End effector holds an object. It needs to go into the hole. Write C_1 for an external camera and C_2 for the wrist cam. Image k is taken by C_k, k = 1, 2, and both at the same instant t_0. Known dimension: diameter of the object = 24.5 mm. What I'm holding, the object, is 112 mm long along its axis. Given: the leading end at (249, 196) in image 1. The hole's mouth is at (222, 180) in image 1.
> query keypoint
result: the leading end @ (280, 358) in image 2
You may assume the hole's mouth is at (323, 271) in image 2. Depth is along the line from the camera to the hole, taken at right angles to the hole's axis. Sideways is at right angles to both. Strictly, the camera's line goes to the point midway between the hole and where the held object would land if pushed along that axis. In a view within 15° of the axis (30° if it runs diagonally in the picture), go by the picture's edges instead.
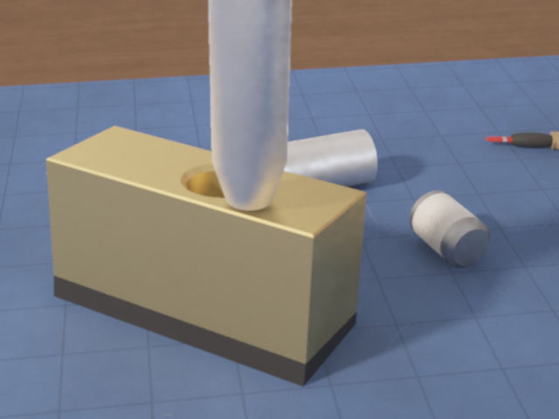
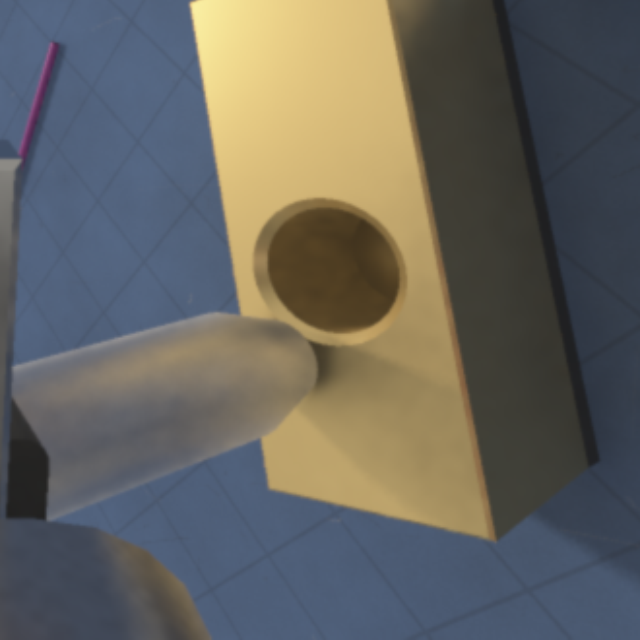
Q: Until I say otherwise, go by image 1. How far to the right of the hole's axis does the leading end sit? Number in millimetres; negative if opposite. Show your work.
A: Leading end at (249, 196), hole at (222, 180)
Gap along the axis ≈ 2.2 mm
Pushed straight in, it lands at (249, 202)
Its miss has a component of 27.5 px right
Scale that way ≈ 2.94 px/mm
Offset = 27.5 / 2.94 = 9.4 mm
So: 9.4
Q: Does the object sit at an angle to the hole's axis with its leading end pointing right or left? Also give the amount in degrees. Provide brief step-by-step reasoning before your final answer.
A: Leading end at (249, 196)
50 mm back along its center line: (249, 59)
If it were straight, that would be at (253, 51)
The difference has a component of 3.9 px left
At about 3.25 px/mm, that's 3.9 / 3.25 = 1.2 mm
Its tail end leans asin(1.2 / 50) = 1° that way, so its leading end points right
So: 1° right
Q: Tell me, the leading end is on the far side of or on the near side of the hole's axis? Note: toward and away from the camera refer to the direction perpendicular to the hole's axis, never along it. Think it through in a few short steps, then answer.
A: Image 1: leading end at (249, 196), hole at (222, 180)
Image 2: leading end at (280, 358), hole at (323, 271)
Let g be the gap along the axis, d the offset away from image 1's camera, and s the offset to the right in image 1
s ≈ 9.3 mm
In image 1 it looks -5.5 mm out along the axis: 0.91 g + 0.41 d - 0.01 s = -5.5
In image 2 it looks 12.9 mm out along the axis: 0.47 g - 0.83 d - 0.31 s = 12.9
Solving: g = 2.1 mm, d = -17.8 mm
So: Near side
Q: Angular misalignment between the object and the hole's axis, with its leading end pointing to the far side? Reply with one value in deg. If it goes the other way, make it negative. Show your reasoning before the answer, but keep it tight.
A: Leading end at (249, 196)
50 mm back along its center line: (249, 59)
If it were straight, that would be at (253, 51)
The difference has a component of 6.8 px to the near side
At about 0.99 px/mm, that's 6.8 / 0.99 = 6.9 mm
Its tail end leans asin(6.9 / 50) = 8° that way, so its leading end points to the far side
So: 8
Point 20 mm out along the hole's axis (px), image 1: (223, 126)
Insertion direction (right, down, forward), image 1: [-0.04, 0.90, 0.44]
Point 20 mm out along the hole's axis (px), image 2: (266, 284)
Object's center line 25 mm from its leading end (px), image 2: (192, 386)
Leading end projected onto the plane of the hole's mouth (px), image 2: (285, 356)
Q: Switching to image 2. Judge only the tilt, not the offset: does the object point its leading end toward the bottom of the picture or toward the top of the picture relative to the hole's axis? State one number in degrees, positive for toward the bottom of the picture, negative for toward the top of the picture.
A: -1
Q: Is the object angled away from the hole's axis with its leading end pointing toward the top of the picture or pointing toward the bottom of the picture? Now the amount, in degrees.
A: 1° up
